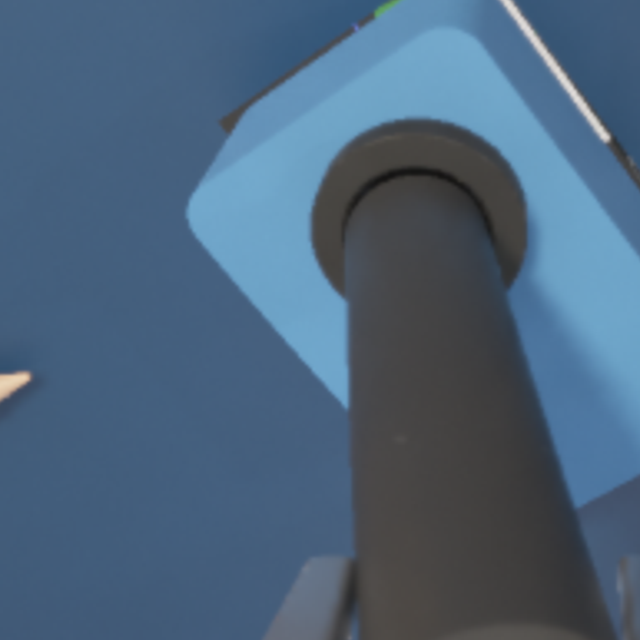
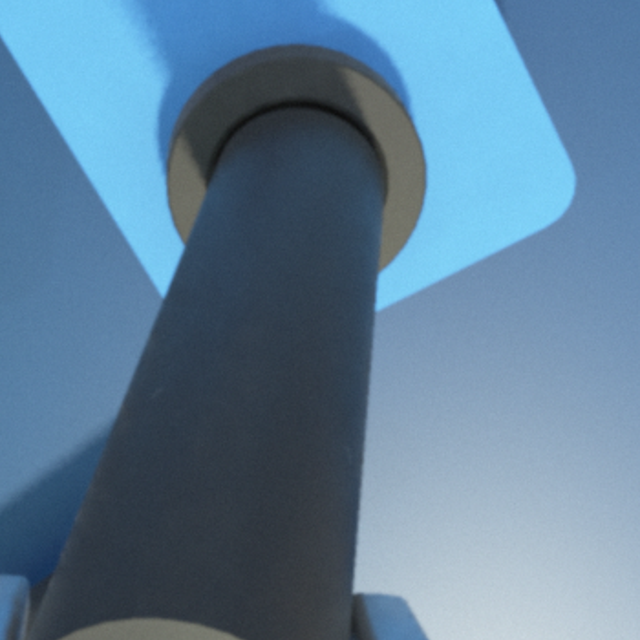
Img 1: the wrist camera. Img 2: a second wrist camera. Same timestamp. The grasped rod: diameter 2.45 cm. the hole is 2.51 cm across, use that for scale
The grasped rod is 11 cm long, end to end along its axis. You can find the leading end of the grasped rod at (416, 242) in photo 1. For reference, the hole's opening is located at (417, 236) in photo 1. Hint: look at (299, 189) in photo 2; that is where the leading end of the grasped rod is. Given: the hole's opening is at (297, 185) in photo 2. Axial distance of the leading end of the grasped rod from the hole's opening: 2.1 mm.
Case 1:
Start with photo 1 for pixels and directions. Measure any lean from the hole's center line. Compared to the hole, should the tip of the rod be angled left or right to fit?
Right.

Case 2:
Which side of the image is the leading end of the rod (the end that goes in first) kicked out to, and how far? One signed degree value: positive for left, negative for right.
8°

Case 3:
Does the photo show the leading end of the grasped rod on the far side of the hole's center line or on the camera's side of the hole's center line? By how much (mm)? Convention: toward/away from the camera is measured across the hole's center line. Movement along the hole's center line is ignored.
0.1 mm to the far side

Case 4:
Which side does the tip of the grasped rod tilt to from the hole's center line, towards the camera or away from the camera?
away

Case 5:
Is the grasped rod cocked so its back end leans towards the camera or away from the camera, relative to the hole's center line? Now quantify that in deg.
5 deg towards
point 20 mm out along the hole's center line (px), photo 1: (407, 292)
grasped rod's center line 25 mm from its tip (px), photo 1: (426, 307)
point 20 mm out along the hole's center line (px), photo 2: (308, 236)
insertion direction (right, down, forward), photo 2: [-0.07, -0.35, 0.93]
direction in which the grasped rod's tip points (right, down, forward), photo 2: [0.09, -0.38, 0.92]
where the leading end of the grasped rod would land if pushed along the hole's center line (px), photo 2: (298, 184)
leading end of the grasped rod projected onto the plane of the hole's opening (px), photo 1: (417, 236)

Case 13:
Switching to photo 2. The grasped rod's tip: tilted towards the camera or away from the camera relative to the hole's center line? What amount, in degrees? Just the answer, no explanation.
0 deg
